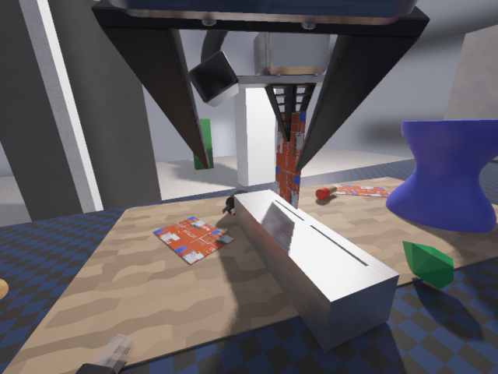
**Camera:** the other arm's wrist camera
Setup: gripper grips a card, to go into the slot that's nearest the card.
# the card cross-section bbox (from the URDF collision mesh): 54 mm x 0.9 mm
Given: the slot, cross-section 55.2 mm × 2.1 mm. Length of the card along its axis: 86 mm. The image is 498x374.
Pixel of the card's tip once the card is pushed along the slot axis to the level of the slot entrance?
(284, 206)

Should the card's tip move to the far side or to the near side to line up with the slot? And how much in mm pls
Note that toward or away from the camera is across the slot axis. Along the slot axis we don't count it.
Unclear from this view: probably between 11.0 mm to the near side and 1.0 mm to the far side. A closer look or another angle would help.

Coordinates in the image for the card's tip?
(284, 200)

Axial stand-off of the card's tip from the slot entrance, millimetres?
7.2 mm

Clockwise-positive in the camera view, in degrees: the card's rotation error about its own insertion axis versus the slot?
5°

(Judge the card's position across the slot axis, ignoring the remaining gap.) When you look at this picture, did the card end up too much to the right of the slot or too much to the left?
left

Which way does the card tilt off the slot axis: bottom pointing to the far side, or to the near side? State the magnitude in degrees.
1 degree to the near side

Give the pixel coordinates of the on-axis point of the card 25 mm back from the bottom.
(286, 177)

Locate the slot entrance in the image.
(288, 209)

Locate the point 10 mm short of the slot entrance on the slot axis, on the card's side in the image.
(288, 200)

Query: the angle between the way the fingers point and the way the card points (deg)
5
